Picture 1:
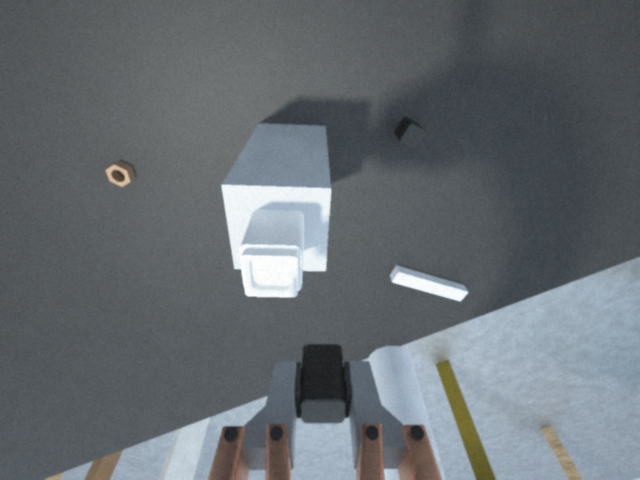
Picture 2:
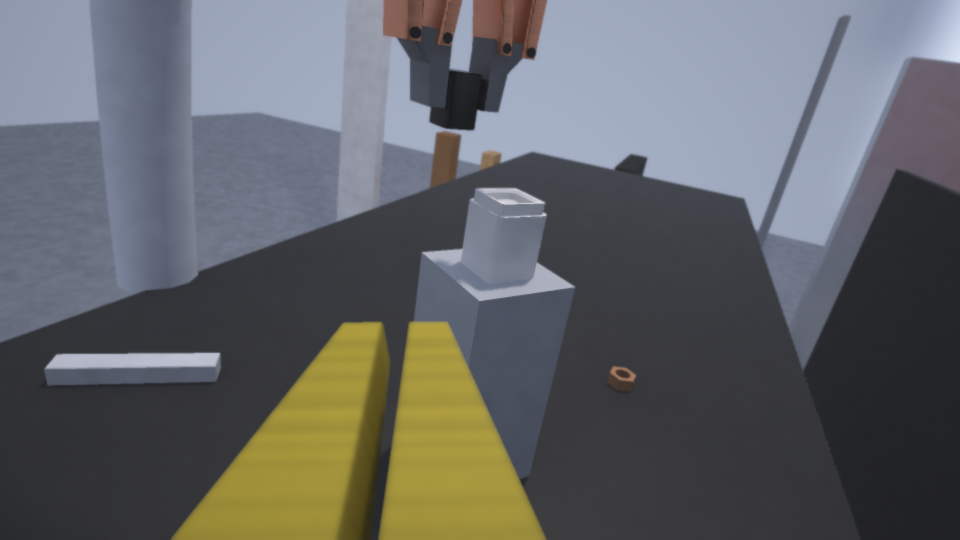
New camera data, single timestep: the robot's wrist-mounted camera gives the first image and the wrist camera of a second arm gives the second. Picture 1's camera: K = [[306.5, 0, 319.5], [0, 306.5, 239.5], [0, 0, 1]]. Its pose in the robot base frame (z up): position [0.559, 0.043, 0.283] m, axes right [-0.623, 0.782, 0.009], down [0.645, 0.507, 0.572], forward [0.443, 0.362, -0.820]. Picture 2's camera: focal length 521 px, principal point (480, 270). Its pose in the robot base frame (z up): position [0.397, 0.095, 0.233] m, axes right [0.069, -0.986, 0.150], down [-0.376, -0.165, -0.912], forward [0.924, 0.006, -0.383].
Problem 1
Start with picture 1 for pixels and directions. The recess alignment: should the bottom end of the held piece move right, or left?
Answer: left
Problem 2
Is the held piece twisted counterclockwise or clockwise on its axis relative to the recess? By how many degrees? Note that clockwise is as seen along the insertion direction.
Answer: 2.0 degrees counterclockwise
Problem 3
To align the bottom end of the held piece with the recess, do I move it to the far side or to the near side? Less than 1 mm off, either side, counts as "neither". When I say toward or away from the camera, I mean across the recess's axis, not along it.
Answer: near side
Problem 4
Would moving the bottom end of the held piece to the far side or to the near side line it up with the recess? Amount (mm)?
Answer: 19.7 mm to the near side
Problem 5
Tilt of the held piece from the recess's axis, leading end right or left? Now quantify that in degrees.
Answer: 0.1 degrees right
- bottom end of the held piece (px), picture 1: (322, 355)
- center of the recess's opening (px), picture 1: (270, 277)
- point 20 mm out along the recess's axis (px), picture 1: (264, 307)
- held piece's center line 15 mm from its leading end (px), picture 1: (322, 387)
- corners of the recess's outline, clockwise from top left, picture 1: (247, 260), (291, 261), (291, 293), (251, 292)
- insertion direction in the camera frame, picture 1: [-0.01, -0.57, 0.82]
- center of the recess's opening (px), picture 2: (509, 195)
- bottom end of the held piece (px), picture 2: (451, 126)
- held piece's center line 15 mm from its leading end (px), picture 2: (455, 94)
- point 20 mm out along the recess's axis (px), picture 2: (516, 156)
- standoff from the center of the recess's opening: 28.7 mm
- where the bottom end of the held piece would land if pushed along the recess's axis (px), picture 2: (444, 184)
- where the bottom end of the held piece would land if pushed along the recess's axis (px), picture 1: (321, 308)
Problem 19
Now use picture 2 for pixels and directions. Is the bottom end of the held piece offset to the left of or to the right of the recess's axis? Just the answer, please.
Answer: left
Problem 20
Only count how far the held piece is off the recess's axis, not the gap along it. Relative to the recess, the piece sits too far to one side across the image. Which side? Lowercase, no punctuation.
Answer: left
